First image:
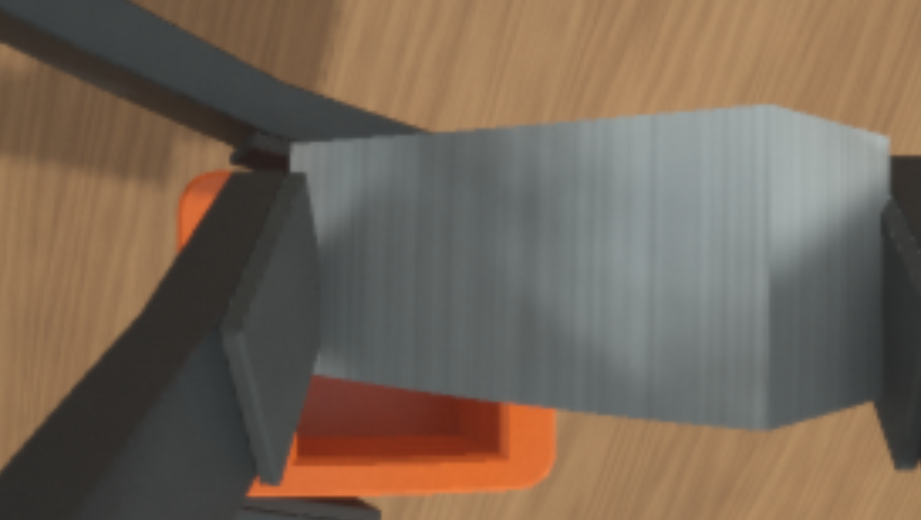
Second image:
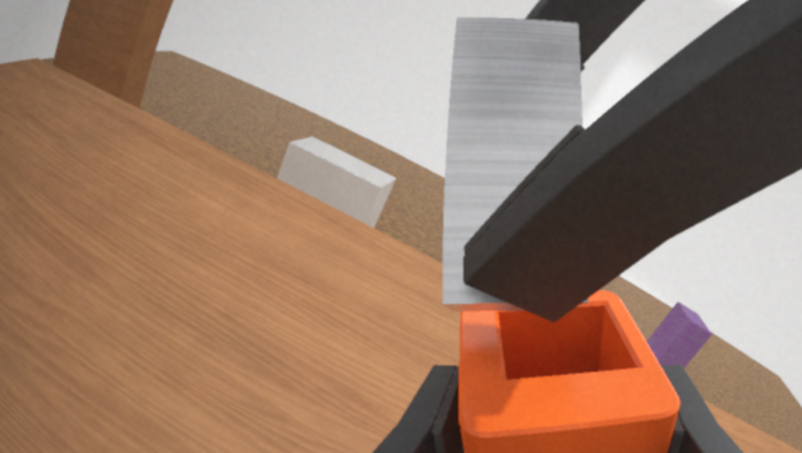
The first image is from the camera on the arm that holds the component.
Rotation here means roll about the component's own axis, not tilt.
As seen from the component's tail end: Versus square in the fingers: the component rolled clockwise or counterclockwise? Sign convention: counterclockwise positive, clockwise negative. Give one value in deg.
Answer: -4
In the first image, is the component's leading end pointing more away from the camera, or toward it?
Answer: away
